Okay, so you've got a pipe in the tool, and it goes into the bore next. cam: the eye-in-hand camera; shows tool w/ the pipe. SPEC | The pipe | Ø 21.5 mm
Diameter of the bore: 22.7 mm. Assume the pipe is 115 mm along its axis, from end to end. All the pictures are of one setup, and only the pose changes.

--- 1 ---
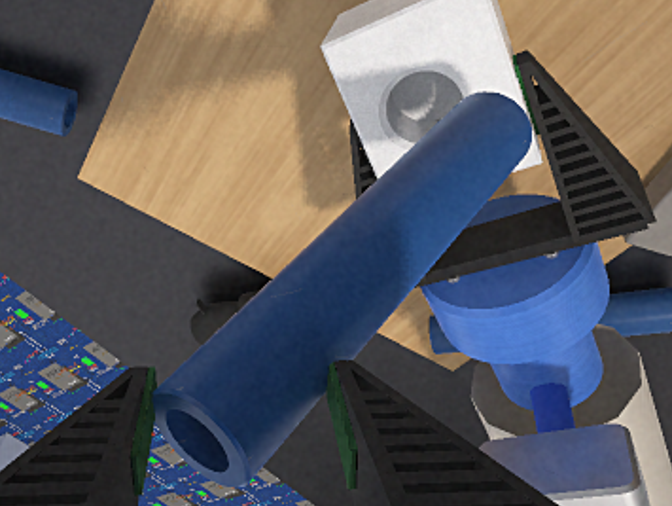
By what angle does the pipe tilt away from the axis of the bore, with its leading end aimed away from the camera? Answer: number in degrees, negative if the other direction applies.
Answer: -5.5

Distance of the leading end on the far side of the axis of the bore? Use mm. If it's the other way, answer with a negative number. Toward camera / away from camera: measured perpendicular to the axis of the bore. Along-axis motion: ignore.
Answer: -4.8

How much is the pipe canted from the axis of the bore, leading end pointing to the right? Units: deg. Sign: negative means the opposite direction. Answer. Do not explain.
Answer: 23.6

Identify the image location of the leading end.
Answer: (489, 131)

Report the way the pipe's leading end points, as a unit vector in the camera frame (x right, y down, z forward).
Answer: [0.62, -0.56, 0.55]

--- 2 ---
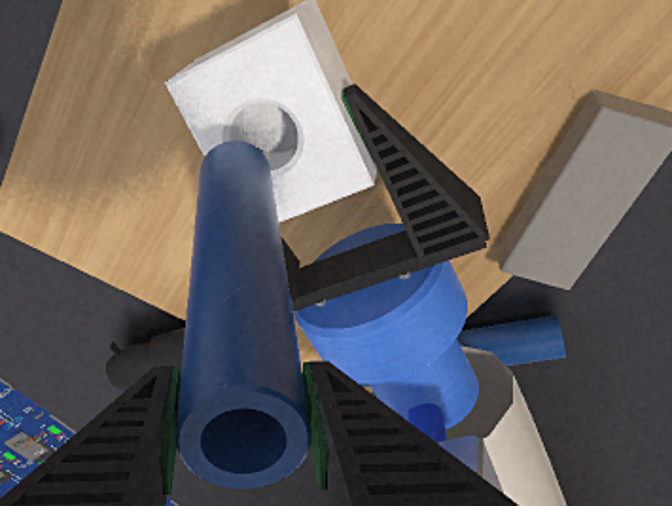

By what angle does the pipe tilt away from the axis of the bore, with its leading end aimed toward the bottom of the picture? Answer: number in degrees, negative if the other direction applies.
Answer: 0.0

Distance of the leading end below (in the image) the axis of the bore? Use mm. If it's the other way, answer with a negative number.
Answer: 4.5

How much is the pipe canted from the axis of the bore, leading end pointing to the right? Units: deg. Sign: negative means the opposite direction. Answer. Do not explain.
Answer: -14.3

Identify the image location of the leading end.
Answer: (235, 175)

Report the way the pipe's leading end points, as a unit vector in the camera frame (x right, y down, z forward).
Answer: [-0.01, -0.50, 0.87]

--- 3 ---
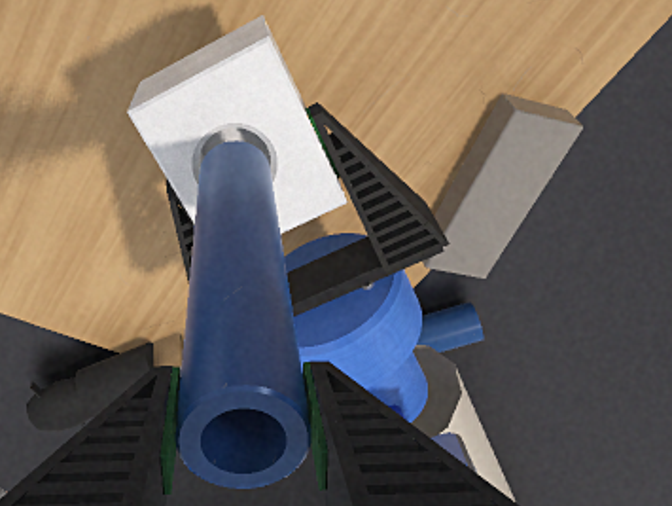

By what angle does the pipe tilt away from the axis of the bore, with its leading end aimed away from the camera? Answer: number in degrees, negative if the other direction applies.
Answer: 0.0

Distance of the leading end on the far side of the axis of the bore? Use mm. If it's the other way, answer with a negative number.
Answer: 0.0

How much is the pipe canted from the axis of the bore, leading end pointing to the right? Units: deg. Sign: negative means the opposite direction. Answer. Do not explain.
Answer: 0.0

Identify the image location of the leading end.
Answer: (235, 175)

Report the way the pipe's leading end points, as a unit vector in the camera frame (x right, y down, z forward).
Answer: [-0.01, -0.50, 0.87]

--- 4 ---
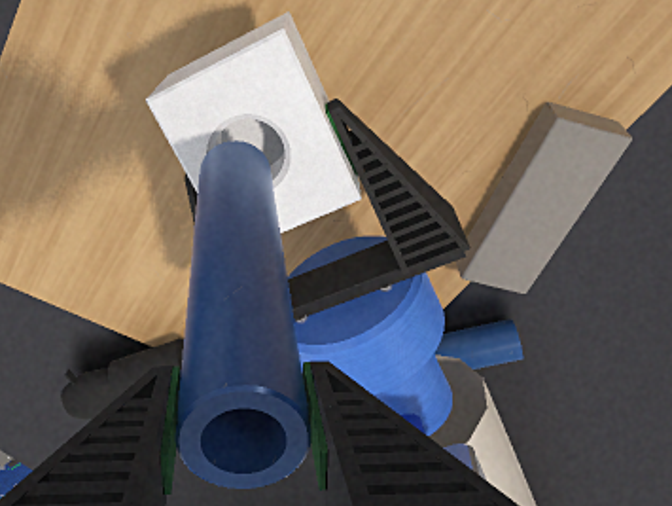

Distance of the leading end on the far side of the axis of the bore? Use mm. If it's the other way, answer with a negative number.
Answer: 2.5

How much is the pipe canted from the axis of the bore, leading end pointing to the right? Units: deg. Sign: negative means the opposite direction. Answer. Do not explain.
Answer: -7.1

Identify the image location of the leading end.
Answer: (235, 175)

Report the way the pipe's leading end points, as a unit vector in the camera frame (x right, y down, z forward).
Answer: [-0.01, -0.50, 0.87]

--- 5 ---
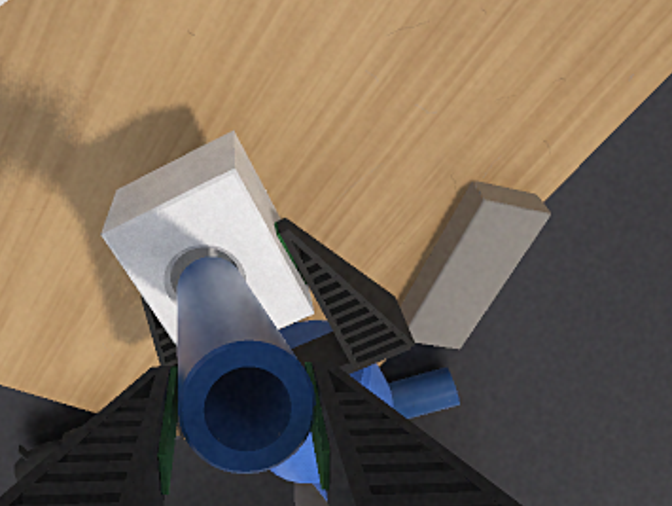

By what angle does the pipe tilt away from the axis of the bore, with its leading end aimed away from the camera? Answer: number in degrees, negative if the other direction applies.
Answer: 21.3

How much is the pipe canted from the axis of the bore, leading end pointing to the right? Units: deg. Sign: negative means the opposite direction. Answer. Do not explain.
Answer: -3.0

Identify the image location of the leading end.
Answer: (211, 290)

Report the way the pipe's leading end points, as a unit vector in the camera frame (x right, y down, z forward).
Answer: [-0.08, -0.15, 0.98]

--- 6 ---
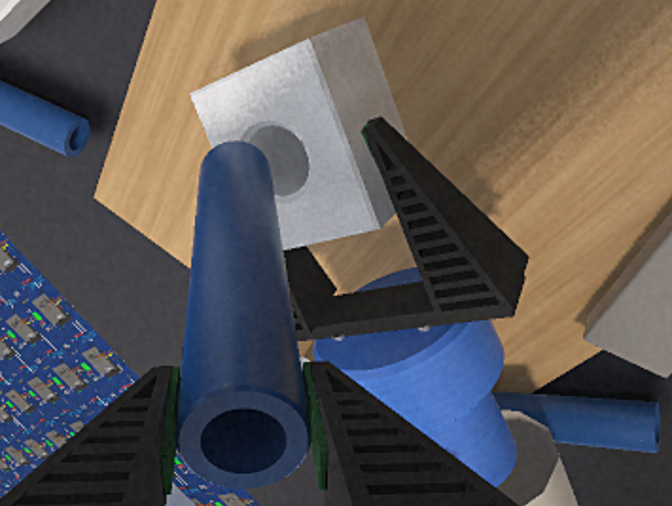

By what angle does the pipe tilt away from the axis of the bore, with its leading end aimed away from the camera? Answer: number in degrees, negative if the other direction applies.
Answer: 28.5

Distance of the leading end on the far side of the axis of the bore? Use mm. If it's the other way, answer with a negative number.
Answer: 4.6

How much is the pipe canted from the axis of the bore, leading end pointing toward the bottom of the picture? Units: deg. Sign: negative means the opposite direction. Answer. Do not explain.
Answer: -18.6

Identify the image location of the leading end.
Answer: (235, 175)

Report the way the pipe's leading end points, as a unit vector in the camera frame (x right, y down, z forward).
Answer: [-0.01, -0.50, 0.87]
